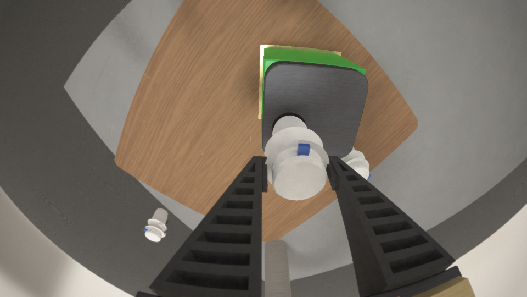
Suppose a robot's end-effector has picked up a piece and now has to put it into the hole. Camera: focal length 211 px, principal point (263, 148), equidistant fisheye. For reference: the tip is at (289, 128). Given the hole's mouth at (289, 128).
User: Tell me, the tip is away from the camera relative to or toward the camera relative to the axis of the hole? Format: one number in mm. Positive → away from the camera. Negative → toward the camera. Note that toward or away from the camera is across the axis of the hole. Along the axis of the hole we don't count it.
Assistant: 0.0
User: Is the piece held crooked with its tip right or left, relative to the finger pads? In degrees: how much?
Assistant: 0 deg
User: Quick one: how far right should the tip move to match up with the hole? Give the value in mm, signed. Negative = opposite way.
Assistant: 0.0
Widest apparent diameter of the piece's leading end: 29 px
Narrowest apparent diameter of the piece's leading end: 25 px
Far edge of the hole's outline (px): (291, 141)
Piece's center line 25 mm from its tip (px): (293, 150)
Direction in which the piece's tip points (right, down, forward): [0.00, -0.56, 0.83]
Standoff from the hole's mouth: 0.6 mm
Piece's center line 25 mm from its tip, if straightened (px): (293, 150)
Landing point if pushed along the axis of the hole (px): (289, 128)
